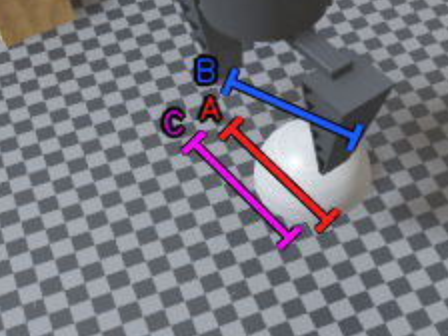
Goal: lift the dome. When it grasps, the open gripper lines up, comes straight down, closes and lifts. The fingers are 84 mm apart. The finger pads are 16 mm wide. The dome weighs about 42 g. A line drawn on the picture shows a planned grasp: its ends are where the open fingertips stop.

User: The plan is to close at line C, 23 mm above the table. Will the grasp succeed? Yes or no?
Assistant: No
